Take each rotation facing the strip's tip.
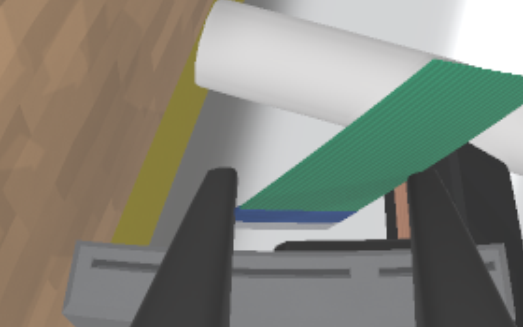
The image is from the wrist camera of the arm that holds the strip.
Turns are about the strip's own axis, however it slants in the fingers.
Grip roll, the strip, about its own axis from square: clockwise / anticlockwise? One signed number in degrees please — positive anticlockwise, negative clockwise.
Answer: -14
